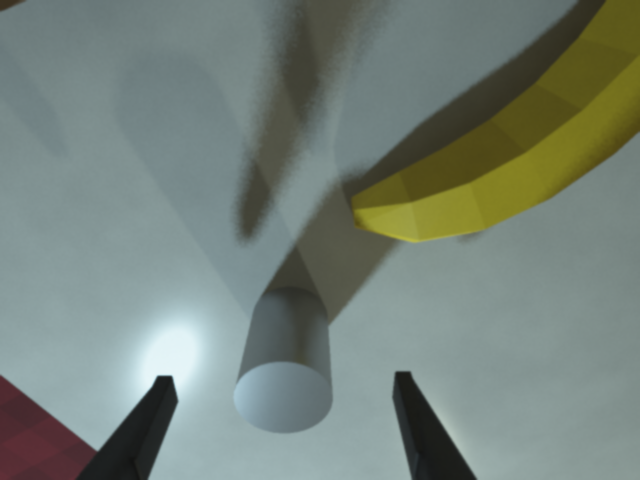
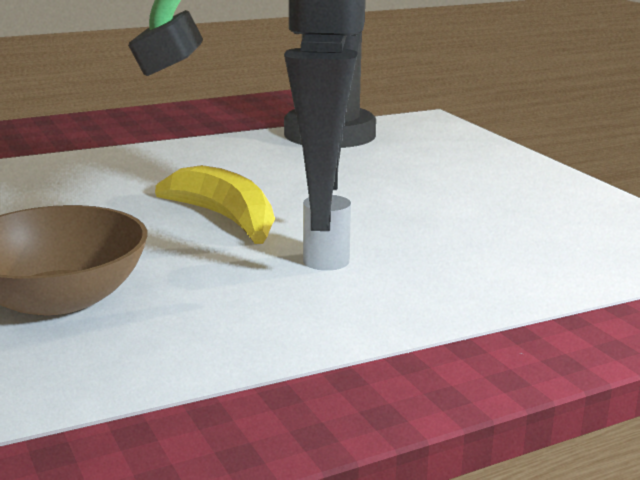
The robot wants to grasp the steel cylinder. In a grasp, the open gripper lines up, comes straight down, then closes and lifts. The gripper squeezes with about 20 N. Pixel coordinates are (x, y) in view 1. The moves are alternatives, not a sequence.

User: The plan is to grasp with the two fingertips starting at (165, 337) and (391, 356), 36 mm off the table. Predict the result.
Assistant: It slips out as the fingers close.

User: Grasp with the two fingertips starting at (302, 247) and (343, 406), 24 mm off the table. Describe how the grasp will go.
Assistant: It slips out as the fingers close.

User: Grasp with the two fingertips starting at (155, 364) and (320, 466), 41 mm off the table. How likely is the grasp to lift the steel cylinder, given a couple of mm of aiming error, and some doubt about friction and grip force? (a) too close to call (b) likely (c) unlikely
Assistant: c

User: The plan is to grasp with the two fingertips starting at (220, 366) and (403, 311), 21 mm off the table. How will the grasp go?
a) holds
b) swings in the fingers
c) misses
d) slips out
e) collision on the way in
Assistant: a

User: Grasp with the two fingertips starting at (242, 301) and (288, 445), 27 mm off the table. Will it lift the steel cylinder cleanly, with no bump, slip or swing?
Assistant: Yes

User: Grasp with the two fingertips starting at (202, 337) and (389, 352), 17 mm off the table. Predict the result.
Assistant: It's held firmly, and lifts cleanly.

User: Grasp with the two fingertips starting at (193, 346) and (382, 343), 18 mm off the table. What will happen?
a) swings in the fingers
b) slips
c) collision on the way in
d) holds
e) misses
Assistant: d

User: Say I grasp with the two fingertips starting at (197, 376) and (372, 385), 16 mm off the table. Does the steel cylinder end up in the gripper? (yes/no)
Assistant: no
